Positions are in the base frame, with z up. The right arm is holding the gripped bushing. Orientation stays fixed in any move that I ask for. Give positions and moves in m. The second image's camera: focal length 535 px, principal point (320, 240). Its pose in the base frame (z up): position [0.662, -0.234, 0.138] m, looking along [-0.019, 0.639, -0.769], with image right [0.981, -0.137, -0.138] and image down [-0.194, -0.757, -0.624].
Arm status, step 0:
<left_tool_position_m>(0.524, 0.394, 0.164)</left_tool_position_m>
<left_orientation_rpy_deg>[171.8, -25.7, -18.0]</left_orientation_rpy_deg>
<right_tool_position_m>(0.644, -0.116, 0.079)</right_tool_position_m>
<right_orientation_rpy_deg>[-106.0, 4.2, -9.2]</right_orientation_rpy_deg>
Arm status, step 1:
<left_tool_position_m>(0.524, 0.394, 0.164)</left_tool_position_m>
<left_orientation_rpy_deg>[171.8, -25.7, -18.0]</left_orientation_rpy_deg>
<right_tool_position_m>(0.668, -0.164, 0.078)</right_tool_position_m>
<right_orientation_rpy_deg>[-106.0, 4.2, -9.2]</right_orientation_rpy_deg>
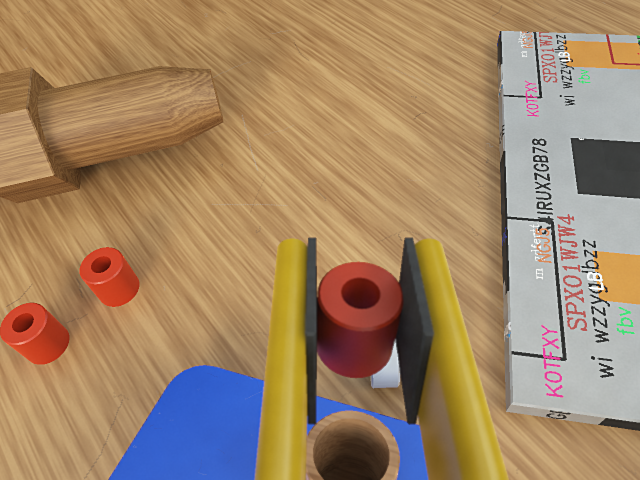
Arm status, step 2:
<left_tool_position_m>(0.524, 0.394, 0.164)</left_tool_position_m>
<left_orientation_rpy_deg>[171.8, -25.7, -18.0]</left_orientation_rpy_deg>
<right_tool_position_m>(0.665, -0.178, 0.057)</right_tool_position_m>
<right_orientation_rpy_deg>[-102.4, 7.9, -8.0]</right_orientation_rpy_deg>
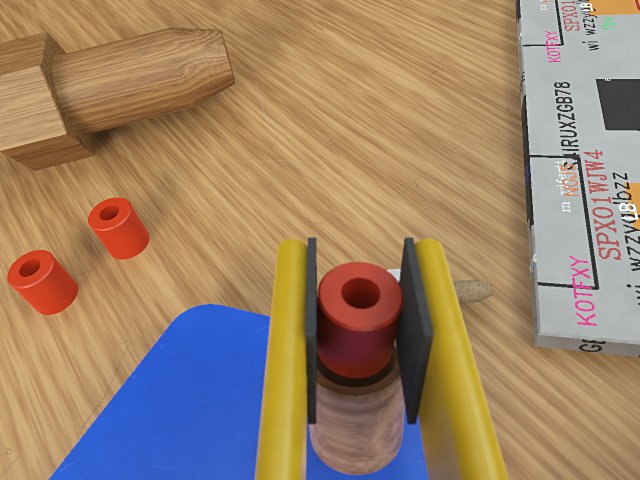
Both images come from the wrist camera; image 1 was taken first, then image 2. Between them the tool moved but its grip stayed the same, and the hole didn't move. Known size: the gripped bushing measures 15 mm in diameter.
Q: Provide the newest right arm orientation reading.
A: [-102.4, 7.9, -8.0]
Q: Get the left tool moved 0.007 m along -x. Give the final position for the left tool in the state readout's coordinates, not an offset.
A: (0.517, 0.394, 0.164)
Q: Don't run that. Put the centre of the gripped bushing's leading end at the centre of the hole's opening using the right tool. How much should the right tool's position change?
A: (0.000, -0.001, -0.001)
